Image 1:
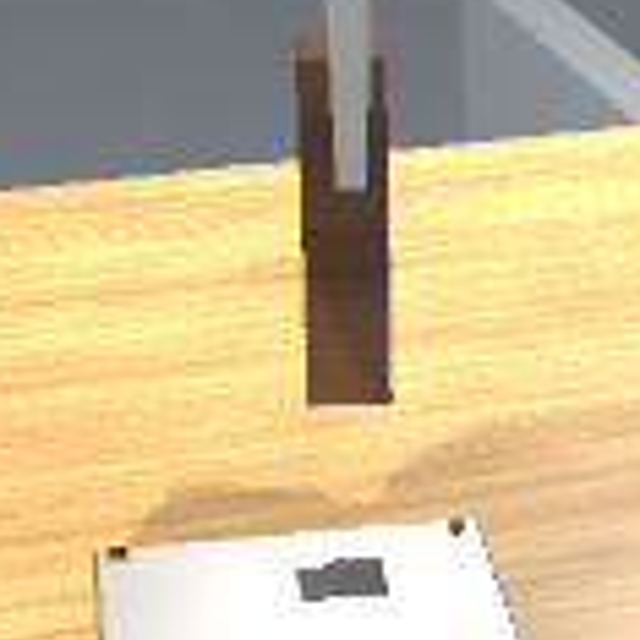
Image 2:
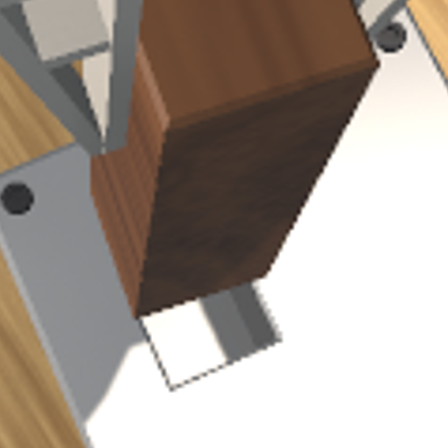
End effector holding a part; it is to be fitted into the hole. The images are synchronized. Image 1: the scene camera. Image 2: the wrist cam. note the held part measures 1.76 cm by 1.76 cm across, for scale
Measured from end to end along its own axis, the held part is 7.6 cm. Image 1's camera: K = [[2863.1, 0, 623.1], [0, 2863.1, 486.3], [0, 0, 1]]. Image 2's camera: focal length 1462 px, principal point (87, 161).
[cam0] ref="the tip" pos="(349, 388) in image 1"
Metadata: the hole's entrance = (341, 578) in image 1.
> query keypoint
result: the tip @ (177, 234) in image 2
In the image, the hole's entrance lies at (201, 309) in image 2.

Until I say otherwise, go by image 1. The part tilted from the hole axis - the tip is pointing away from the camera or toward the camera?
Away
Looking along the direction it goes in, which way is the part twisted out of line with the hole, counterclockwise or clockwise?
It's twisted 5.1° clockwise out of line.
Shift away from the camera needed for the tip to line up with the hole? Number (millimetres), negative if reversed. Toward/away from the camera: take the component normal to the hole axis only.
-3.2
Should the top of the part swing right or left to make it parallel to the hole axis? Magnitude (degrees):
Left, 0.4°
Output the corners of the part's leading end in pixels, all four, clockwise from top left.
(310, 372), (387, 370), (389, 404), (310, 406)
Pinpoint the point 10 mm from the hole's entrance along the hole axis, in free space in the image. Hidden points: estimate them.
(340, 536)
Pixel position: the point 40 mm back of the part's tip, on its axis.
(344, 211)
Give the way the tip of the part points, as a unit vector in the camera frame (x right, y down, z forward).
[-0.02, 0.88, 0.47]
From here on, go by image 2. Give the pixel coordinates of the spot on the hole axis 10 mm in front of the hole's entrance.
(202, 297)
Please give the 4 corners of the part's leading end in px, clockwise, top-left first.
(95, 195), (216, 156), (260, 274), (137, 315)
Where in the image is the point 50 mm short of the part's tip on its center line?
(208, 103)
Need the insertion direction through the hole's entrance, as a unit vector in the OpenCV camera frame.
[0.05, 0.27, 0.96]
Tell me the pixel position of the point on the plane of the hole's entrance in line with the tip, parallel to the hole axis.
(174, 296)
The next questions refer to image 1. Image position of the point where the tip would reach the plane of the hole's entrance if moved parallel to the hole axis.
(356, 571)
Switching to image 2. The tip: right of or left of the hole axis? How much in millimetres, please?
Left, 4.0 mm
